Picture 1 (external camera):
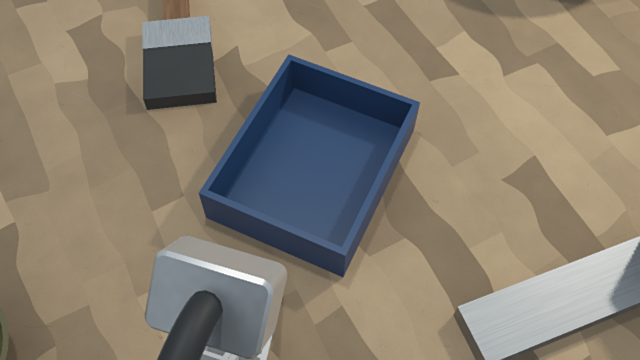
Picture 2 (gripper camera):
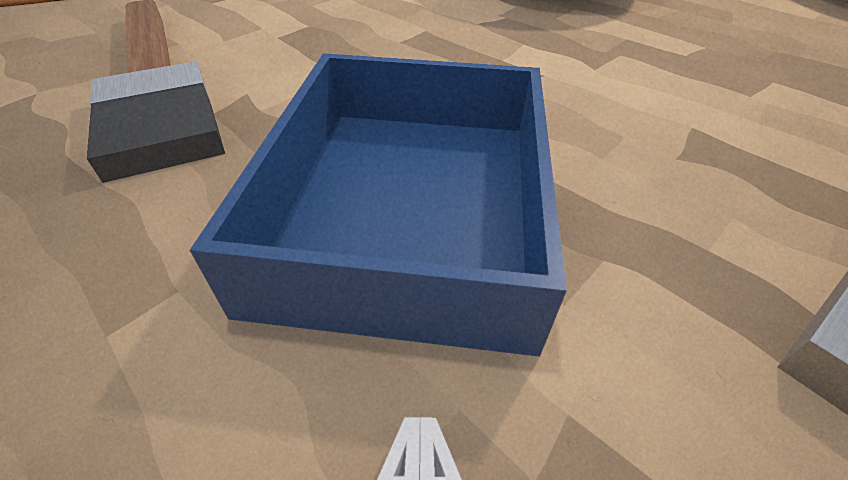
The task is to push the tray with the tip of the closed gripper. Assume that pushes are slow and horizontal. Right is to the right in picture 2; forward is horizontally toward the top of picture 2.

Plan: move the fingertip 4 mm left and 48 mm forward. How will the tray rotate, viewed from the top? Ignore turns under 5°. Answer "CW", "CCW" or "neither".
neither
